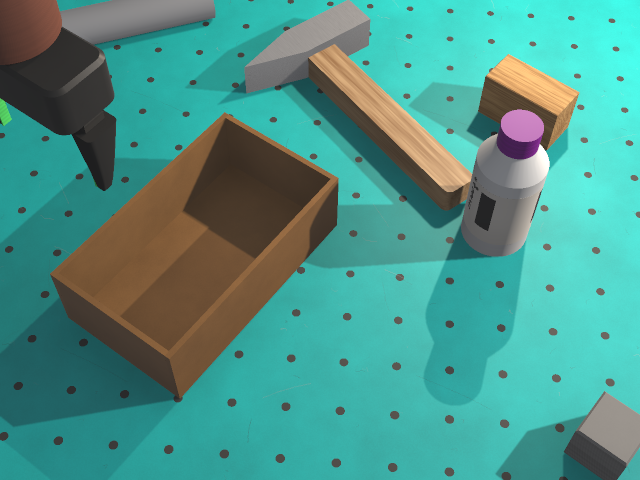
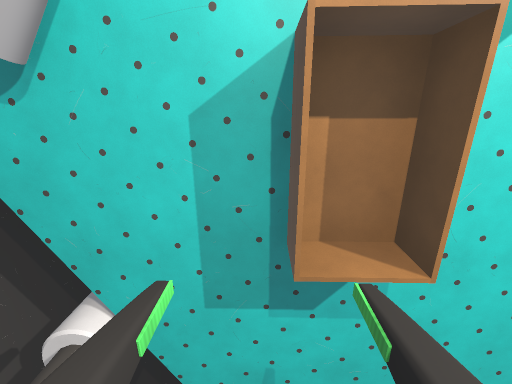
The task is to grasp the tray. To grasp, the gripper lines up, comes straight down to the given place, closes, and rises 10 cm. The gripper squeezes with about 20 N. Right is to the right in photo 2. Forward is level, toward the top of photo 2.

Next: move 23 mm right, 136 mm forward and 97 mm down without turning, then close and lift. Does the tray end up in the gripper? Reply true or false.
false

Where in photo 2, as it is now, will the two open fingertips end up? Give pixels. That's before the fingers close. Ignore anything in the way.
[238, 15] and [362, 13]

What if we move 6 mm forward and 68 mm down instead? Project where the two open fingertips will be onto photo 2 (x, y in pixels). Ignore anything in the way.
[205, 214] and [320, 215]

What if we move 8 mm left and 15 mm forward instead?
[150, 256] and [337, 258]

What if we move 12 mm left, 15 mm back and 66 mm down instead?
[190, 241] and [302, 243]

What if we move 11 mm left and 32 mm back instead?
[157, 339] and [321, 342]

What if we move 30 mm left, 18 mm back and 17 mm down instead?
[133, 291] and [281, 294]

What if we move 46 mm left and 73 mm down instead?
[145, 219] and [254, 220]

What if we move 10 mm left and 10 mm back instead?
[153, 303] and [327, 306]

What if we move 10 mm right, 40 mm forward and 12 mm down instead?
[195, 195] and [377, 196]
